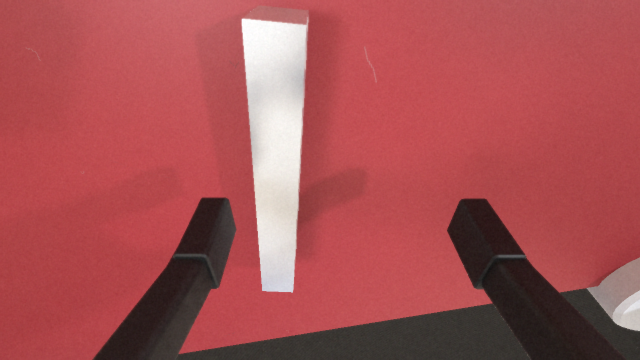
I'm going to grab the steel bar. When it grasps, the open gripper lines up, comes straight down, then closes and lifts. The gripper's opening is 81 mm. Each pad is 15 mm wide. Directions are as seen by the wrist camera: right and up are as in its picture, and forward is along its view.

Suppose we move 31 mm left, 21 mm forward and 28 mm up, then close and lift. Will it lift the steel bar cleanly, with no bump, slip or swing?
Yes.

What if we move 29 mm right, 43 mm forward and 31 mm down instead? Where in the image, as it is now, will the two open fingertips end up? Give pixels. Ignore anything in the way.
[314, 263] and [469, 263]

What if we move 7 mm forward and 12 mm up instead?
[239, 182] and [443, 183]

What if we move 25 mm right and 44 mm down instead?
[301, 333] and [519, 332]

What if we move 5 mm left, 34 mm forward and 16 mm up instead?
[244, 173] and [409, 174]

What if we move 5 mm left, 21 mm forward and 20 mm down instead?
[236, 255] and [419, 255]

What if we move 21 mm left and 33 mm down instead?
[174, 305] and [394, 305]

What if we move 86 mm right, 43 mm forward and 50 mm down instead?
[424, 300] and [578, 300]

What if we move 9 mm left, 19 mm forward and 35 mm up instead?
[226, 128] and [412, 130]
